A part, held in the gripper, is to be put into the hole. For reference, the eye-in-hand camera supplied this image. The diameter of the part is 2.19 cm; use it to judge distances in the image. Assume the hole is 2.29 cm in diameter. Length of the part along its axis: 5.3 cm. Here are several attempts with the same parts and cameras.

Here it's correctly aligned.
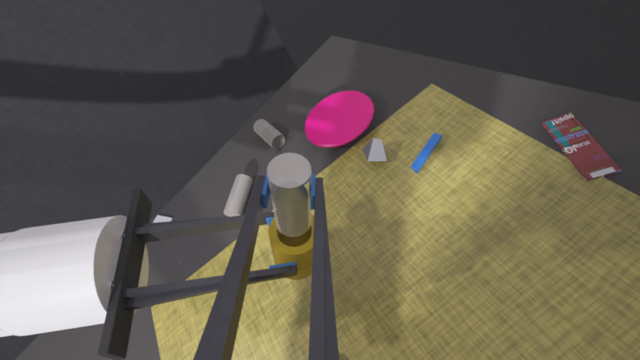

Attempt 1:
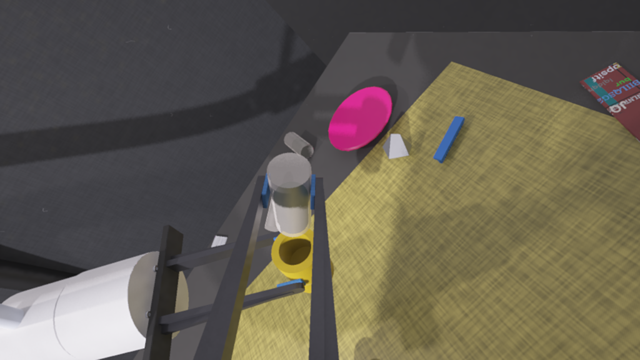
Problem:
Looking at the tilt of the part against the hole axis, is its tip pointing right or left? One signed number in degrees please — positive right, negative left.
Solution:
-15.8
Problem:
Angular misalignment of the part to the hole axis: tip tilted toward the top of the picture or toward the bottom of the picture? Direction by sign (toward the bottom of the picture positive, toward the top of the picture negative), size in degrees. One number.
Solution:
1.0
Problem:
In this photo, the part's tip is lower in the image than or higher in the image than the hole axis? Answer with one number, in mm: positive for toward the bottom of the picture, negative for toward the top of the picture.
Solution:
-7.0
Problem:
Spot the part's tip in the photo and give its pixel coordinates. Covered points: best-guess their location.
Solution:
(293, 221)
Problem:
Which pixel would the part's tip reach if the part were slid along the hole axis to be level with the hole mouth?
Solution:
(304, 237)

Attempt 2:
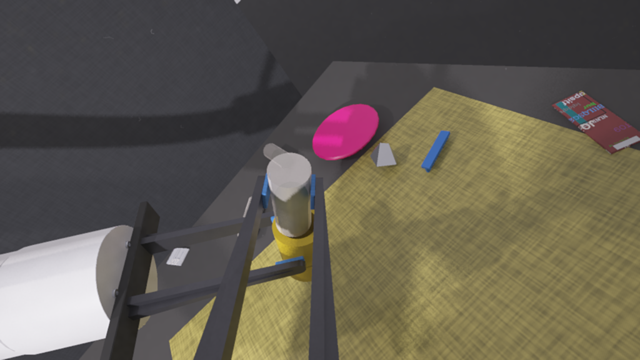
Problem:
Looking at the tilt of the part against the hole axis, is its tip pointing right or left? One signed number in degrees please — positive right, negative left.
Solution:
-4.4
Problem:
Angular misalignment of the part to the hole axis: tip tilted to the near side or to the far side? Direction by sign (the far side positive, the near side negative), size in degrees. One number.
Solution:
8.5
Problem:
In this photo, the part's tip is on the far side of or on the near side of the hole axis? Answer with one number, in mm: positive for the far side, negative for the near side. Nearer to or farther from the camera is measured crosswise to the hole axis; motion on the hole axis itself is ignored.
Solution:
0.7
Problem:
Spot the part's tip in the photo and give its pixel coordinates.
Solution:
(293, 221)
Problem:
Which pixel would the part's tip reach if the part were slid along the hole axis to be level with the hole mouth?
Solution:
(294, 223)
